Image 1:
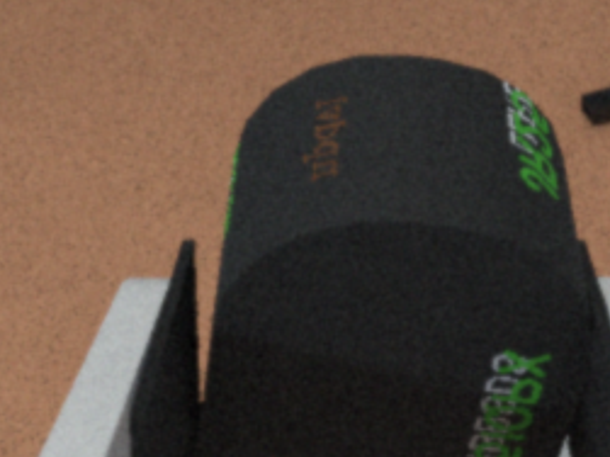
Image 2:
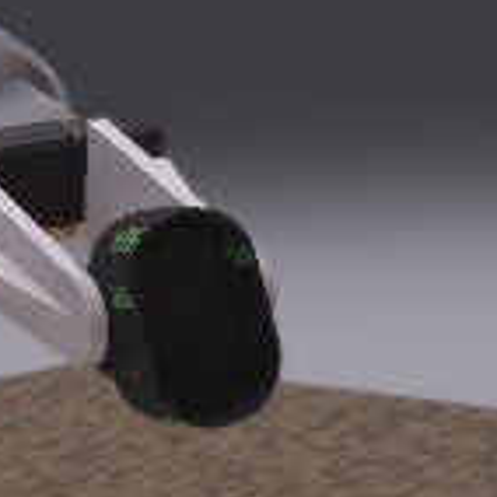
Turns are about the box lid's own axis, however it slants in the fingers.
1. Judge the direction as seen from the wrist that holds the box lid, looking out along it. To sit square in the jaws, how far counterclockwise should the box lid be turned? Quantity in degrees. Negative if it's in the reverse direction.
+9

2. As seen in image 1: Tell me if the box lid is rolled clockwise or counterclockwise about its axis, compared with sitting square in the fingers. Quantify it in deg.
9 deg clockwise

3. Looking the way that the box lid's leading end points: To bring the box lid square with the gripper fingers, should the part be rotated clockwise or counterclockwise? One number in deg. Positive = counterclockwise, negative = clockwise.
+9

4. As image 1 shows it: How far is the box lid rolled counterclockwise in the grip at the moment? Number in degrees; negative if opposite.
-9
